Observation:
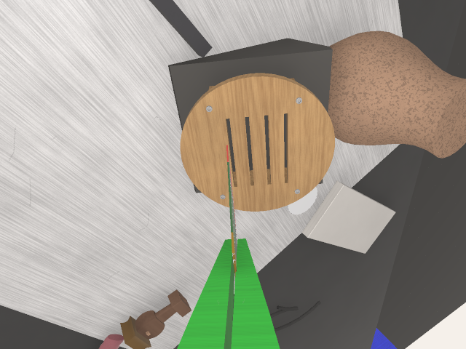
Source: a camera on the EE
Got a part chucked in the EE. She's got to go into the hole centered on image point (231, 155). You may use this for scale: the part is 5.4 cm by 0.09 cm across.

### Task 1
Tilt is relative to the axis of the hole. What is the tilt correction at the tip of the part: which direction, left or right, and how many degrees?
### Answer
Right, 3°
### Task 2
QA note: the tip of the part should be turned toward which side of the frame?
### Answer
Right
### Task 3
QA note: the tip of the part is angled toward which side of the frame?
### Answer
Left
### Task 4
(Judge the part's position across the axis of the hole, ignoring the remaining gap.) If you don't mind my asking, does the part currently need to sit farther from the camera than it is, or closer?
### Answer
closer
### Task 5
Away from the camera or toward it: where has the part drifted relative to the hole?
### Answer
Away from it
